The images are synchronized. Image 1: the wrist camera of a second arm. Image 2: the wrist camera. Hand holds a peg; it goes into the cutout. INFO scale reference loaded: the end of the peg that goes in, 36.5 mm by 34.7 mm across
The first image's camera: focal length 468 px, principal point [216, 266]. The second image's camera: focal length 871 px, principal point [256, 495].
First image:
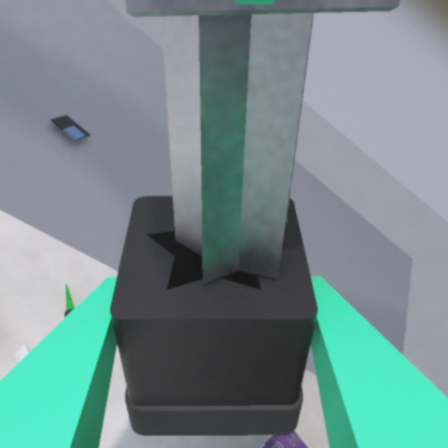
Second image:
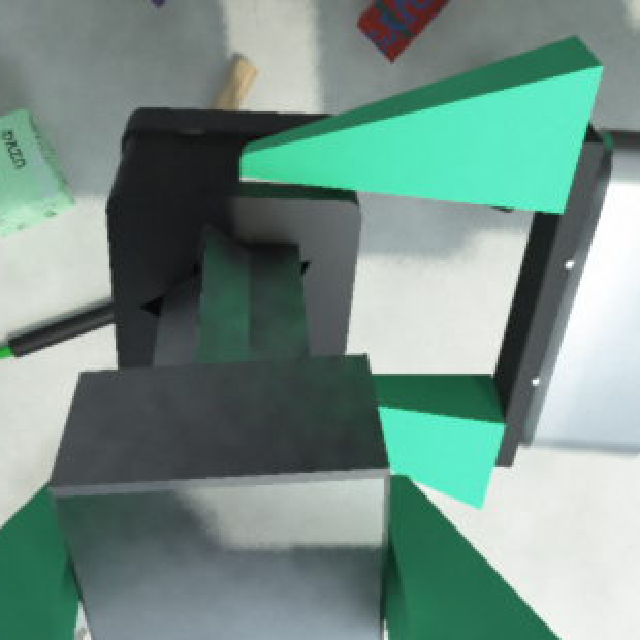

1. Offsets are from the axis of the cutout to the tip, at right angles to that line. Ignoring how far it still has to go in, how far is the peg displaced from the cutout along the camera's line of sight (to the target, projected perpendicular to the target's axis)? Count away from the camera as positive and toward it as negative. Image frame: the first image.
-1.5 mm
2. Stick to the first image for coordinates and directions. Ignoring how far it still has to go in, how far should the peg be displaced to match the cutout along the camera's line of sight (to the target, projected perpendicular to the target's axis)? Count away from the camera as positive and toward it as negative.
+1.5 mm
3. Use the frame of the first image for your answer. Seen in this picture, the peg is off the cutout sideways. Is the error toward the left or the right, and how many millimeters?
Toward the right, 6.3 mm
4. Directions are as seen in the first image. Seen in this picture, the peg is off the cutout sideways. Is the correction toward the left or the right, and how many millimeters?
Toward the left, 6.3 mm
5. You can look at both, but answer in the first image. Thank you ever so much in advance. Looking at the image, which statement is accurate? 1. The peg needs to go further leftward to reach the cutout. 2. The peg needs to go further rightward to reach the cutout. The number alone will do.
1
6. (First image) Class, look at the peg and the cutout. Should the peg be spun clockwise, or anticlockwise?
clockwise
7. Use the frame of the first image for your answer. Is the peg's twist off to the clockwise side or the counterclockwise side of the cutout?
counterclockwise
